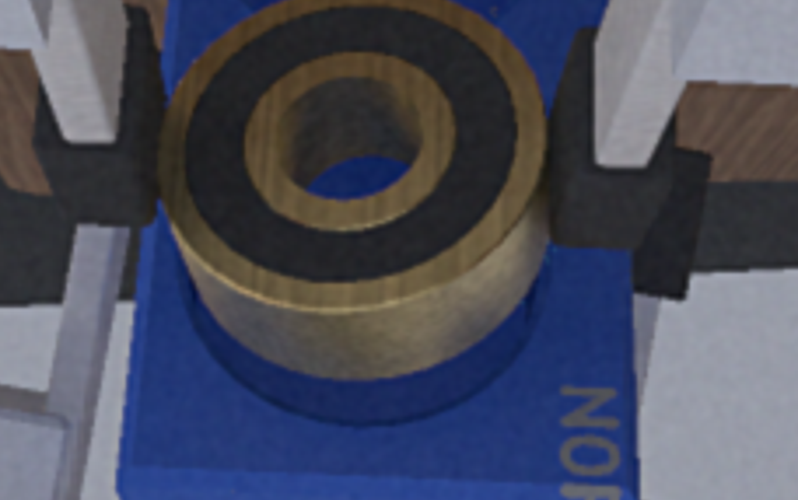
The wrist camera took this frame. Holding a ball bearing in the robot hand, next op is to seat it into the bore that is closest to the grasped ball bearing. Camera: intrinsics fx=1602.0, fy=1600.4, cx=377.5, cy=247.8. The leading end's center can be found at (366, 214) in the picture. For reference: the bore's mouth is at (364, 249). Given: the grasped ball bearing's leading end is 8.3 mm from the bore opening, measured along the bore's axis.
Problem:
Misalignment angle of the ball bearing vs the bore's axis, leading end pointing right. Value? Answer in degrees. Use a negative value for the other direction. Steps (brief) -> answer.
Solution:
Leading end at (366, 214)
10 mm back along its center line: (354, 159)
If it were straight, that would be at (369, 166)
The difference has a component of 15.8 px left
At about 10.41 px/mm, that's 15.8 / 10.41 = 1.5 mm
Its tail end leans asin(1.5 / 10) = 9° that way, so its leading end points right
So: 9
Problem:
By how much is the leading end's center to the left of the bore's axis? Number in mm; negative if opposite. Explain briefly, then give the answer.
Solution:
Leading end at (366, 214), bore at (364, 249)
Gap along the axis ≈ 8.3 mm
Pushed straight in, it lands at (364, 249)
Its miss has a component of 0.0 px left
Scale that way ≈ 9.42 px/mm
Offset = 0.0 / 9.42 = 0.0 mm
So: 0.0
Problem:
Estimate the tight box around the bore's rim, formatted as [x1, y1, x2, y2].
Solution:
[187, 98, 539, 415]
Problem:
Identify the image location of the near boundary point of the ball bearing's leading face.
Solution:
(354, 379)
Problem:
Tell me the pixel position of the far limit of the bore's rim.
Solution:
(373, 98)
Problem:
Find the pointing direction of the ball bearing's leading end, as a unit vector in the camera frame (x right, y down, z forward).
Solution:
[0.11, 0.51, 0.86]
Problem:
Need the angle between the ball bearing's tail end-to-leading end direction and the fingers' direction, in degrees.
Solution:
14
